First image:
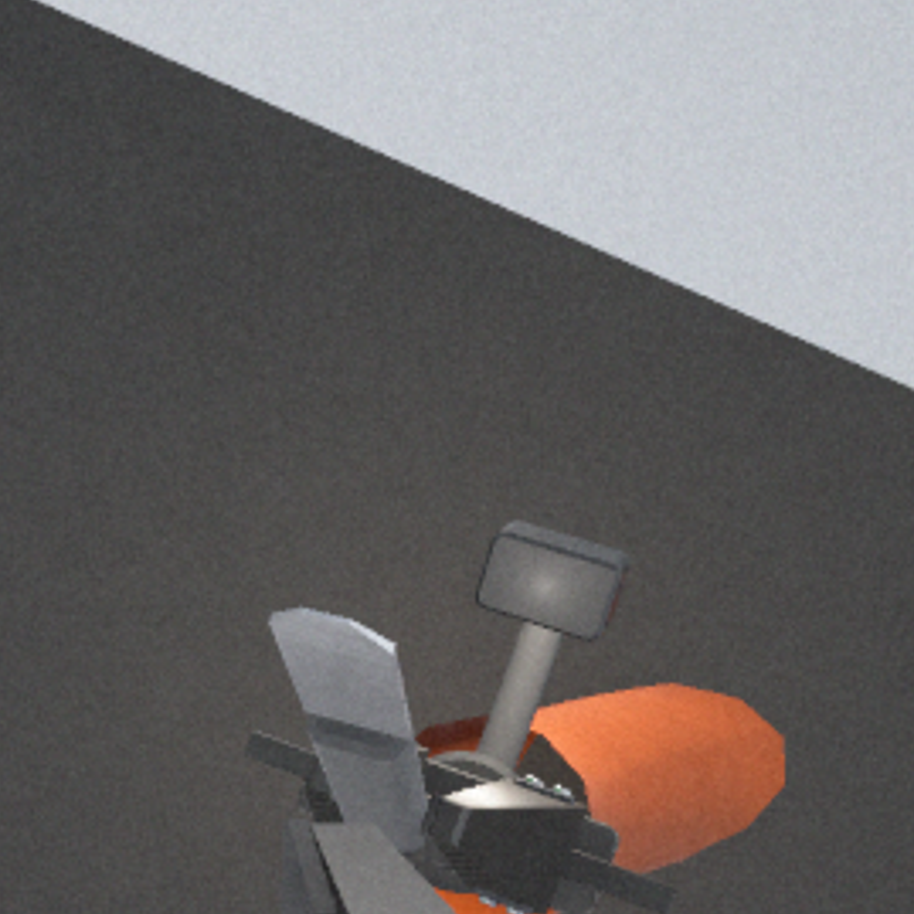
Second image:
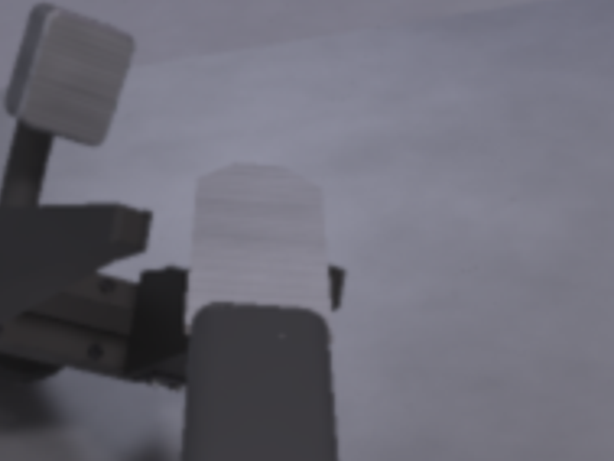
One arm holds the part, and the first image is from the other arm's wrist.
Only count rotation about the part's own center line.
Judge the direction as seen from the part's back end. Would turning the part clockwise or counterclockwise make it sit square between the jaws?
counterclockwise
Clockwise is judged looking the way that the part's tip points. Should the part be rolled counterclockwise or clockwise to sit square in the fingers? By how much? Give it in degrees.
counterclockwise, 5 deg
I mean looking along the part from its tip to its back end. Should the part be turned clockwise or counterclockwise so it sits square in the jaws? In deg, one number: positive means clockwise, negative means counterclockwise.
5
